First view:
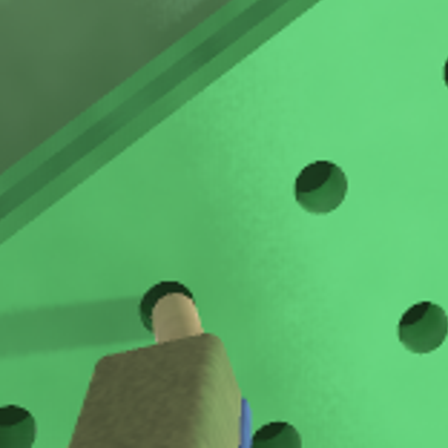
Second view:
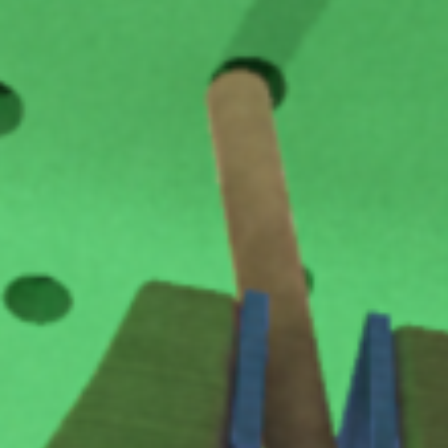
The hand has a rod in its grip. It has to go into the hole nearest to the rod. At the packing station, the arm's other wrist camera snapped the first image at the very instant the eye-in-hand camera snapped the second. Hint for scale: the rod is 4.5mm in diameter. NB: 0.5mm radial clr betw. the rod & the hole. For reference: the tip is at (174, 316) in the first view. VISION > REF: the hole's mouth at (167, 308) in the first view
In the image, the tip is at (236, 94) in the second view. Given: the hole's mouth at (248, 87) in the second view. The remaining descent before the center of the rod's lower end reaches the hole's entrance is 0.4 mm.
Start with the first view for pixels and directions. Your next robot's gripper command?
Swing the rod's rear end 8.6° away from the camera, pivoting on its tip. Move the rod 0.7 mm toward the camera. Then guide it straight in.
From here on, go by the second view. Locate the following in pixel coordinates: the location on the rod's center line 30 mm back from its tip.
(292, 409)
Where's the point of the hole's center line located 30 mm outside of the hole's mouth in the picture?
(233, 393)
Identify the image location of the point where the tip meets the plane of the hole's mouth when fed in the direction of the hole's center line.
(236, 90)
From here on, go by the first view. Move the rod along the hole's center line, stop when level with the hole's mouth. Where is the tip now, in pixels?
(173, 313)
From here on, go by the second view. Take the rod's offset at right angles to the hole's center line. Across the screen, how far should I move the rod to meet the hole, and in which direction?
0.8 mm to the right
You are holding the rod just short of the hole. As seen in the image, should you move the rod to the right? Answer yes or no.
Yes
